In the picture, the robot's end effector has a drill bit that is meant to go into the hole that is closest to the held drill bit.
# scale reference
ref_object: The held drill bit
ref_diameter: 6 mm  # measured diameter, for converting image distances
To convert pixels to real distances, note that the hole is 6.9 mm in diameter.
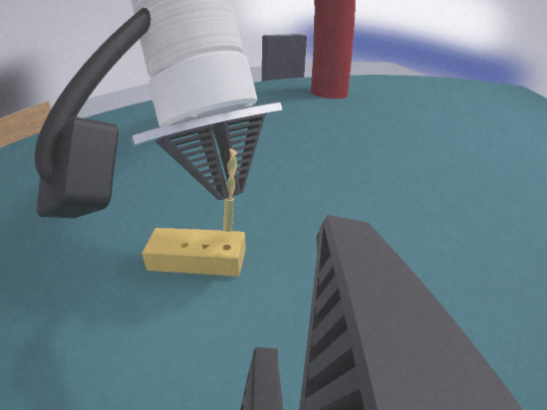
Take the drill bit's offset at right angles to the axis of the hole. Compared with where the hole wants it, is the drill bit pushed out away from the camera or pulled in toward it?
Pulled in
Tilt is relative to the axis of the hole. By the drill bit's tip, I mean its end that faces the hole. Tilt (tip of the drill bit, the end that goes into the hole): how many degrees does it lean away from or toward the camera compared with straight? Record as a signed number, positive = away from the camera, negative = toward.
8°
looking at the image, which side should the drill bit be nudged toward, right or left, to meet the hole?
left
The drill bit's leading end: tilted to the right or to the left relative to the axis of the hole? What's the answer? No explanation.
Left
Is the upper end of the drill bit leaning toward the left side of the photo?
No
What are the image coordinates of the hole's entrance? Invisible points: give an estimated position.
(226, 247)
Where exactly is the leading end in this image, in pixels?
(227, 229)
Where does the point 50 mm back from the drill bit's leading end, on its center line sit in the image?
(231, 170)
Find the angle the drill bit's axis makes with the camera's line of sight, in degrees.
46°
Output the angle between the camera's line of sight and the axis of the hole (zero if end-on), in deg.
51°
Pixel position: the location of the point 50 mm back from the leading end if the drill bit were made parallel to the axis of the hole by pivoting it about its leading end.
(223, 165)
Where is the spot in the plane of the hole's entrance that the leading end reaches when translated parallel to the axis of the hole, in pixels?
(229, 250)
